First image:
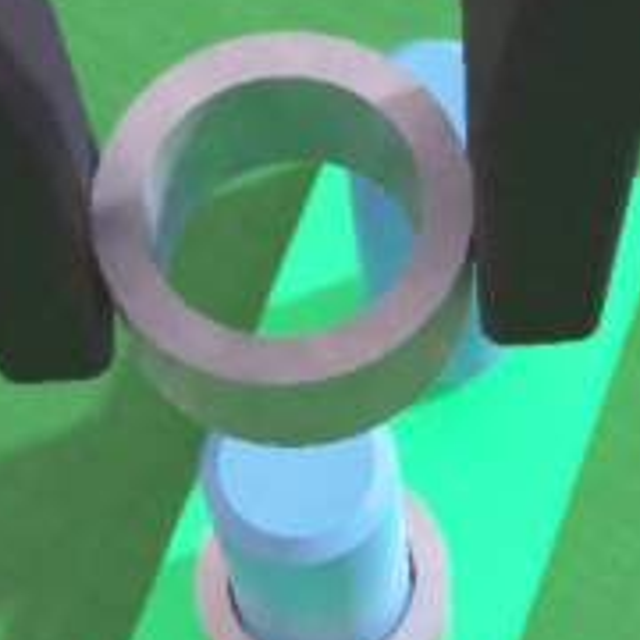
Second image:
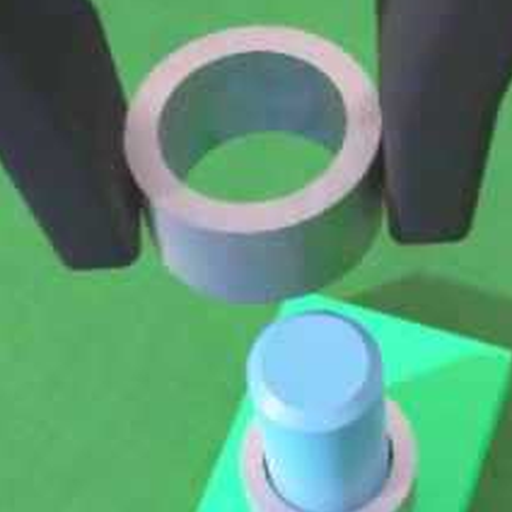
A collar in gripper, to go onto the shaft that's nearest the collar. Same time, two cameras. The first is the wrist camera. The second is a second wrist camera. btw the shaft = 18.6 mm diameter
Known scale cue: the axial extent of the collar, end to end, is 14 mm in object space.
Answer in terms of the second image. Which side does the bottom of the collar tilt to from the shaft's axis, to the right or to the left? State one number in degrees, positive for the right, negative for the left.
0

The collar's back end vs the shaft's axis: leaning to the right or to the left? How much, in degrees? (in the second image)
0°

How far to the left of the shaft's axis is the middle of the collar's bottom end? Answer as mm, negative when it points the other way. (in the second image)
2.8

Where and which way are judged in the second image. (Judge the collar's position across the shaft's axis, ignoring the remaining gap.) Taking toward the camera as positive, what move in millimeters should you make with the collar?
1.3 mm

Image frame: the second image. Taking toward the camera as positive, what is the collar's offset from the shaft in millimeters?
-1.3 mm

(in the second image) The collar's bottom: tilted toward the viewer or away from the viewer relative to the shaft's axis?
toward

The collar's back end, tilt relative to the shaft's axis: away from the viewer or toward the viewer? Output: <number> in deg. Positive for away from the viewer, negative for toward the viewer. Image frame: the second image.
4
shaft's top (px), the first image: x=297, y=462
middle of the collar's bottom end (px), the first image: x=295, y=281
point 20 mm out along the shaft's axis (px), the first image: x=278, y=375
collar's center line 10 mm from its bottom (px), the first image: x=286, y=227
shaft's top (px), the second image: x=314, y=362
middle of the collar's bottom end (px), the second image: x=265, y=203
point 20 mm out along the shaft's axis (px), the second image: x=304, y=291
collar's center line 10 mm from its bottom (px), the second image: x=256, y=148
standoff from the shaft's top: 39.5 mm
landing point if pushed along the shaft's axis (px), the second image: x=292, y=357
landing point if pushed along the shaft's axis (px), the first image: x=329, y=470

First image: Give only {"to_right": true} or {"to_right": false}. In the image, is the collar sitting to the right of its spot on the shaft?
{"to_right": true}

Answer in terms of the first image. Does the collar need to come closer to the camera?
No.

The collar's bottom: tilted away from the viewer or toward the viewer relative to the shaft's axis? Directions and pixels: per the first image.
away

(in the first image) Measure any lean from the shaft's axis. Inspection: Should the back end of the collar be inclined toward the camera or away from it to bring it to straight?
The back end should be inclined 4° away from the camera.
